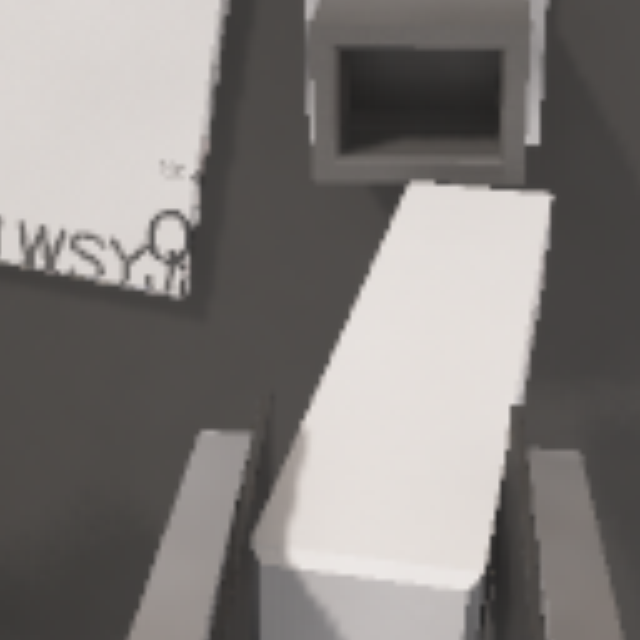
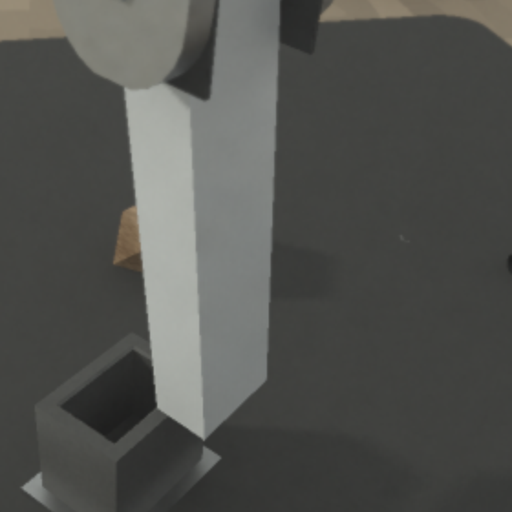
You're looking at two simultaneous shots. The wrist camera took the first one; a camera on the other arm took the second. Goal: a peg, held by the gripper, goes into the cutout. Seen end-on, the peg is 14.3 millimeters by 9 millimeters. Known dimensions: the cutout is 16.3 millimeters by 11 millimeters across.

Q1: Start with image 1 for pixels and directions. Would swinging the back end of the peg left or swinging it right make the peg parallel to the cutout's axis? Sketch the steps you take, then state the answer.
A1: Tip at (477, 227)
50 mm back along its center line: (409, 459)
If it were straight, that would be at (478, 483)
The difference has a component of 70.3 px left
At about 13.65 px/mm, that's 70.3 / 13.65 = 5.2 mm
Its back end leans asin(5.2 / 50) = 6° that way, so its tip points right
Answer: Right
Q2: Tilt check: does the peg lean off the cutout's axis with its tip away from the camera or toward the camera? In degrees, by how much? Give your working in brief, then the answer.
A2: If it were straight, the peg would be seen about 22° from end-on
It's seen about 20° from end-on
Its back end leans 22 - 20 = 2° toward the camera, so its tip points away from the camera
Answer: 2° away
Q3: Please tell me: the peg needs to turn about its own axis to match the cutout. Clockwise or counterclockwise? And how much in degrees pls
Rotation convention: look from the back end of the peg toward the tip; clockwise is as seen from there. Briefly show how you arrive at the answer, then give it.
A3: Across its tip, its midline runs from (416, 221) to (539, 233)
Matched to the cutout, that would run from (416, 224) to (539, 230)
So it's rolled about 3° clockwise
Answer: 3° counterclockwise
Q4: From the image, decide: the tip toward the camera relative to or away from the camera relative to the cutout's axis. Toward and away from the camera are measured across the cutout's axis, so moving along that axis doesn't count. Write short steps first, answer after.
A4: Image 1: tip at (477, 227), cutout at (419, 106)
Image 2: tip at (212, 397), cutout at (124, 391)
Let g be the gap along the axis, d the offset away from image 1's camera, and s the offset to the right in image 1
s ≈ 6.4 mm
In image 1 it looks 11.5 mm out along the axis: 0.3 g + 0.95 d - 0.07 s = 11.5
In image 2 it looks -0.9 mm out along the axis: 0.69 g - 0.5 d + 0.53 s = -0.9
Solving: g = 2.4 mm, d = 11.8 mm
Answer: Away
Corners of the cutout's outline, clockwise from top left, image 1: (336, 50), (503, 51), (499, 159), (338, 158)
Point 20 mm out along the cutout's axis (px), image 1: (411, 175)
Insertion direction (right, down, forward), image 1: [0.09, -0.51, 0.86]
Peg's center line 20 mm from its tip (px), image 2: (209, 300)
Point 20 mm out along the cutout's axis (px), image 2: (125, 290)
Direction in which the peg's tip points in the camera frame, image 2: [0.02, 0.73, 0.68]
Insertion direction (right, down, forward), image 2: [-0.07, 0.77, 0.64]
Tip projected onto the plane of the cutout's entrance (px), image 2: (211, 407)
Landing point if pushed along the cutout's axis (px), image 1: (477, 219)
